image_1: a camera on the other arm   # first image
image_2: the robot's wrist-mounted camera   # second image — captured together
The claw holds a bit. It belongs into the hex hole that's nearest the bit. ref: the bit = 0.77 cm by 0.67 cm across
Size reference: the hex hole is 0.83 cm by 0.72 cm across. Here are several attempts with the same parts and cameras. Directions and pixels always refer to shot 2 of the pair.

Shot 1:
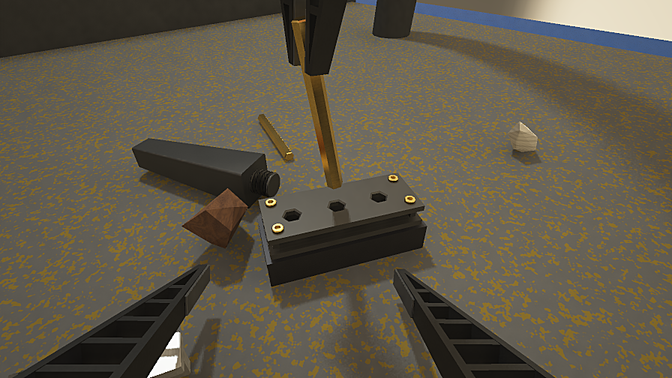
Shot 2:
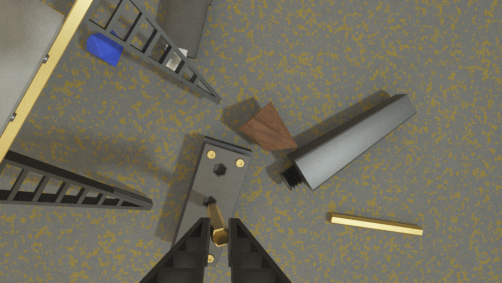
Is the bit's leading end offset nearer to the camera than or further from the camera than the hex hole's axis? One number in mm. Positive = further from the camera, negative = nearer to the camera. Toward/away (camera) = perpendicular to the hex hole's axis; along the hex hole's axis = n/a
0.5

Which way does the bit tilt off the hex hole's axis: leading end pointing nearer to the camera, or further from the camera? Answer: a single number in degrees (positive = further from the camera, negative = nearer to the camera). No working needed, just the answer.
8

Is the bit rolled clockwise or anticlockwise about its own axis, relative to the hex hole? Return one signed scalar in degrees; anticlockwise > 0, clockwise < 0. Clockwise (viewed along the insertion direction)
0

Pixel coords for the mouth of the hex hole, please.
(209, 202)

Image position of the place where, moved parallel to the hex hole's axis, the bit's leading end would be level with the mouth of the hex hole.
(212, 203)

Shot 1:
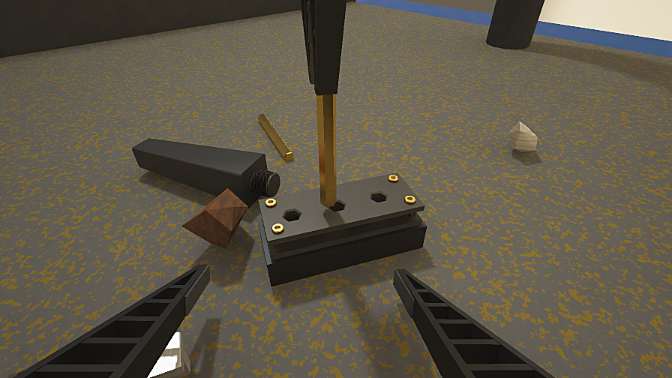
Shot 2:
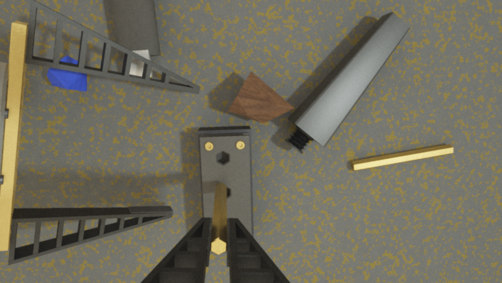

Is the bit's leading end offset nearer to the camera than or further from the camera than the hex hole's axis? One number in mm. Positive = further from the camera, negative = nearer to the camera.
-4.6

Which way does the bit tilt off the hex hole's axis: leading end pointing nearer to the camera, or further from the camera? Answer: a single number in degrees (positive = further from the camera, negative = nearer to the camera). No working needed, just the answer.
0

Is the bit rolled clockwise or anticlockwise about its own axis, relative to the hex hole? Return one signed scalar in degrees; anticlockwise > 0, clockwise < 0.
-5

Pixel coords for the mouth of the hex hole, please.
(224, 192)

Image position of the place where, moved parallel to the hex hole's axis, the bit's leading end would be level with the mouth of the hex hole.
(221, 185)

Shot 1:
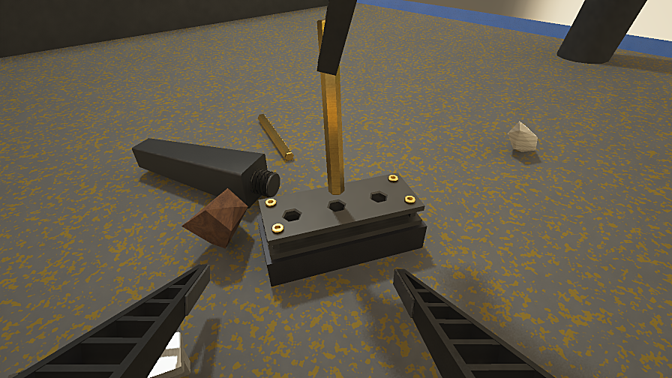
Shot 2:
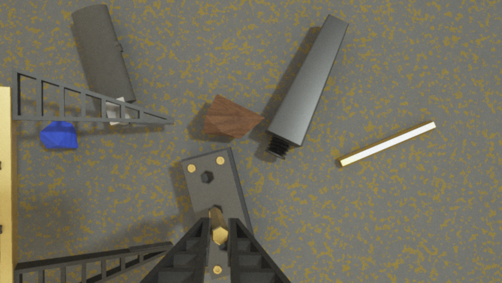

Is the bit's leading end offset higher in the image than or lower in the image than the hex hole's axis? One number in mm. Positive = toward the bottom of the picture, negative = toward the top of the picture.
-0.1

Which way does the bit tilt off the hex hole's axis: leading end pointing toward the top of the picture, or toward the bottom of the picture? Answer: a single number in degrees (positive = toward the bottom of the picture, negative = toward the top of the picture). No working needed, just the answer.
2

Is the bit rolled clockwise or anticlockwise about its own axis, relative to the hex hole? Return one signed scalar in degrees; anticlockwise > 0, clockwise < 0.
-17

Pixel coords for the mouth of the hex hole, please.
(215, 211)

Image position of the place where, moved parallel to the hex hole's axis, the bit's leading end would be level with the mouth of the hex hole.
(216, 210)
